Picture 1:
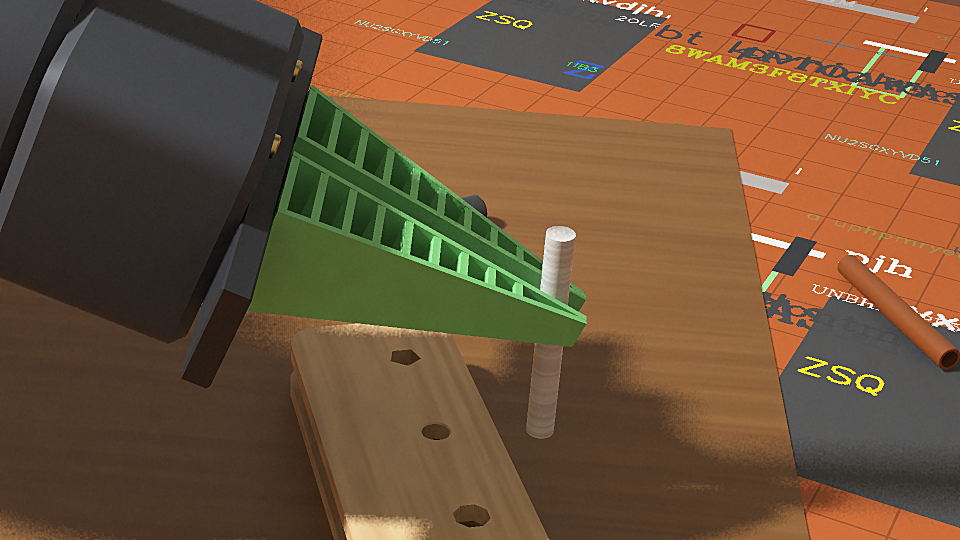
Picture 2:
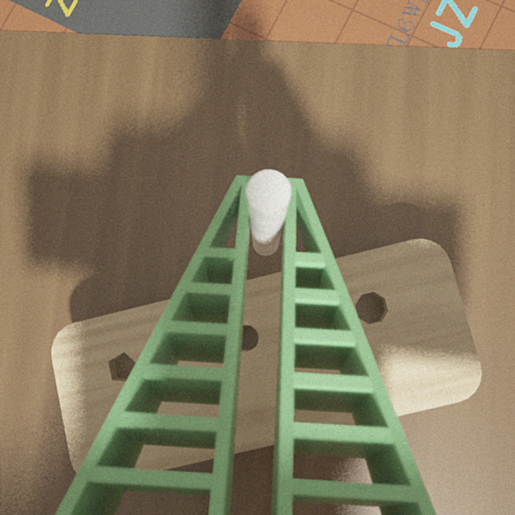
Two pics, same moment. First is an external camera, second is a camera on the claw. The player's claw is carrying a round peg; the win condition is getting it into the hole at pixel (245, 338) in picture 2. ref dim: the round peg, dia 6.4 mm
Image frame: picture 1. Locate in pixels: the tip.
[539, 429]

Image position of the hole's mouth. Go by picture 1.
[435, 430]

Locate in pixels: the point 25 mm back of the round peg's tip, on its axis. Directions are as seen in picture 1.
[549, 341]

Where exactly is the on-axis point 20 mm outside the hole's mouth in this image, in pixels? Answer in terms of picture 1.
[440, 359]

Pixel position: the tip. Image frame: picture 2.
[265, 243]

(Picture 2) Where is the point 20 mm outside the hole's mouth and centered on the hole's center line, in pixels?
[236, 342]

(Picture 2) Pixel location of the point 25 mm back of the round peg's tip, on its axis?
[266, 225]

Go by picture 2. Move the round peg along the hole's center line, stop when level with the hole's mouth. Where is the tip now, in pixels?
[266, 245]

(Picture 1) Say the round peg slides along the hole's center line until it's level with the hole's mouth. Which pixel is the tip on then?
[538, 448]

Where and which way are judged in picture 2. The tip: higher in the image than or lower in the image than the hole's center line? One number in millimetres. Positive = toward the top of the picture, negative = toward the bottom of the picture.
23.9

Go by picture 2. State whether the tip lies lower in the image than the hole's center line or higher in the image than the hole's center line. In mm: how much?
23.9 mm higher

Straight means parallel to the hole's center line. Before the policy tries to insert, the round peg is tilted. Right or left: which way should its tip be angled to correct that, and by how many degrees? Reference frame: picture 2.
Right, 4 degrees

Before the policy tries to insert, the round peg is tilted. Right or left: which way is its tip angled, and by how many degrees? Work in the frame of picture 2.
Left, 4 degrees

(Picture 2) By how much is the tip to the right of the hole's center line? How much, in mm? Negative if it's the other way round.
5.5

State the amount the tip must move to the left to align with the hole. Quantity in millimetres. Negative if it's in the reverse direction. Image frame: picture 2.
5.5

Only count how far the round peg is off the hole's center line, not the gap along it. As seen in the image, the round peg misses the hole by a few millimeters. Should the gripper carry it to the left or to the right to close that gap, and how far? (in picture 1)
To the left, 24.2 mm

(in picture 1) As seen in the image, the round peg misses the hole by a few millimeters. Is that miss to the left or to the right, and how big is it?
To the right, 24.2 mm
